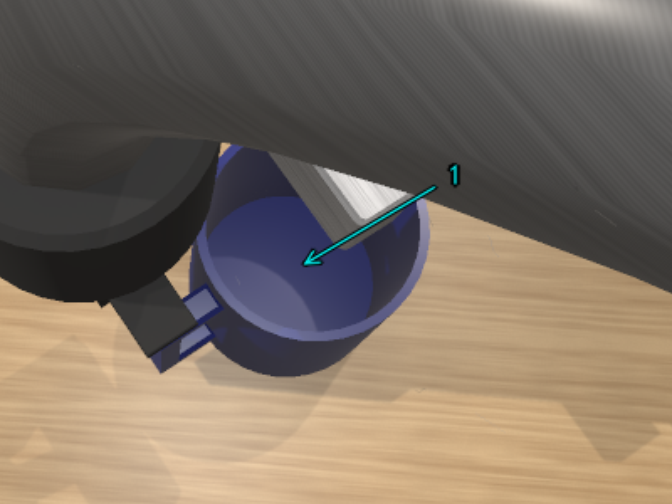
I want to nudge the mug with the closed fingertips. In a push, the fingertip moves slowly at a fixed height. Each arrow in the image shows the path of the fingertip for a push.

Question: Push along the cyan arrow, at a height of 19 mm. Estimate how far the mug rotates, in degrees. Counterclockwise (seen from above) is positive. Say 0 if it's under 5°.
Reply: 0

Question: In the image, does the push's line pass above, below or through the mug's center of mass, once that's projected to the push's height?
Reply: Through it

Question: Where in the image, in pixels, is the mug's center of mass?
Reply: [282, 268]

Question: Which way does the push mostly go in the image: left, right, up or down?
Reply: left
